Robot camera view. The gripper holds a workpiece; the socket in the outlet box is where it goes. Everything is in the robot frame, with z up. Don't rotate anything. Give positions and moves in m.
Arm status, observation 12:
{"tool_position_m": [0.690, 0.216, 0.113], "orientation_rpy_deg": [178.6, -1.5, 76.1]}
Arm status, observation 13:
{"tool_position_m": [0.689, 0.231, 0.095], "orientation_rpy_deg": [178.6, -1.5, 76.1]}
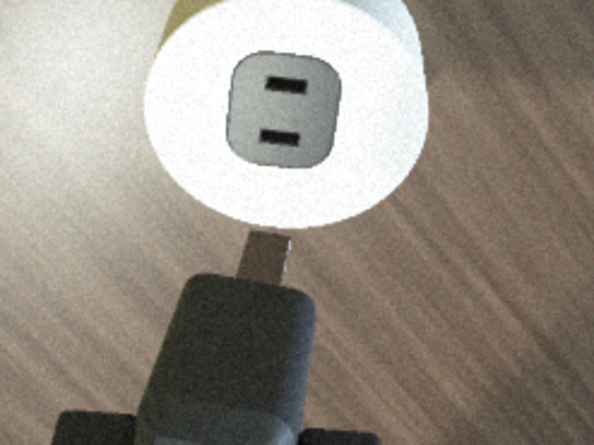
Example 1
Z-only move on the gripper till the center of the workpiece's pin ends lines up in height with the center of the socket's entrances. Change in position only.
[0.000, 0.000, -0.045]

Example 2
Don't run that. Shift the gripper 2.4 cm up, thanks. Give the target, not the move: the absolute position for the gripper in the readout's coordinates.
[0.689, 0.231, 0.119]

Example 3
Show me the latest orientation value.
[178.6, -1.5, 76.1]
